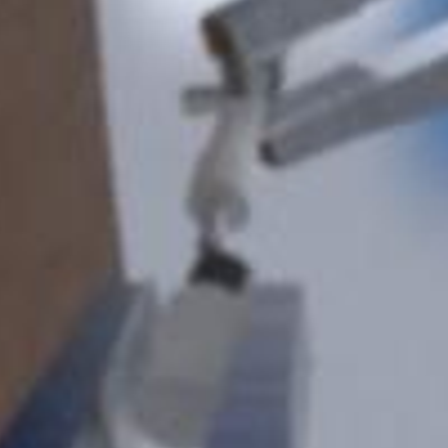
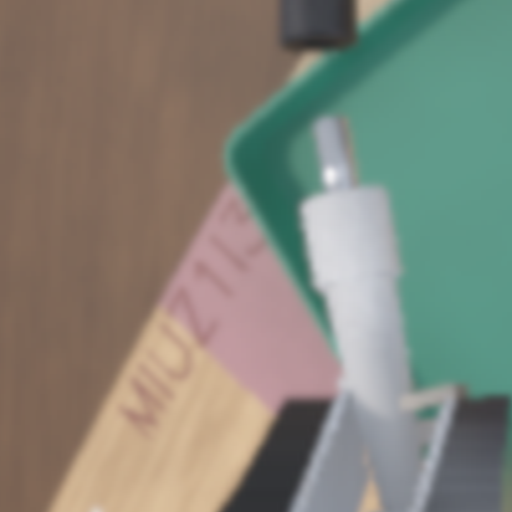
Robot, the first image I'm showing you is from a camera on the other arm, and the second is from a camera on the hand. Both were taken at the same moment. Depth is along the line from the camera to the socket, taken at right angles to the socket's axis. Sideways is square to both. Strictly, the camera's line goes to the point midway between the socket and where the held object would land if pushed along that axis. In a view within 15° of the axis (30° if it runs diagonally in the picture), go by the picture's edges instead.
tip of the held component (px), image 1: (208, 250)
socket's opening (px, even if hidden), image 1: (223, 276)
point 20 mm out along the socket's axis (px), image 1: (250, 195)
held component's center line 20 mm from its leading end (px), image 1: (229, 160)
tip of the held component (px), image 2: (330, 121)
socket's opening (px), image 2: (318, 45)
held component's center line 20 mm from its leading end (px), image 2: (362, 297)
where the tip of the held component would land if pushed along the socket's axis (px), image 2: (328, 53)
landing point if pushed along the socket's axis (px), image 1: (196, 282)
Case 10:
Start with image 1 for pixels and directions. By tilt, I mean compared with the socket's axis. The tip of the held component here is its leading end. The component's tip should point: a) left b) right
a
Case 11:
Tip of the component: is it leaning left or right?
Right.
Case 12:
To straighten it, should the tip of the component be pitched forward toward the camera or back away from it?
The tip should be pitched forward toward the camera.
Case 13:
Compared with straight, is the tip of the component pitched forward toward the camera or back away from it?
The tip is pitched back away from the camera.
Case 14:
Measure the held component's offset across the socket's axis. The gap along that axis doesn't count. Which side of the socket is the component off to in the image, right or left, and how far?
Left, 3.1 mm
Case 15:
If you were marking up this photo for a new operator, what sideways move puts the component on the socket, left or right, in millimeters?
Right, 3.1 mm
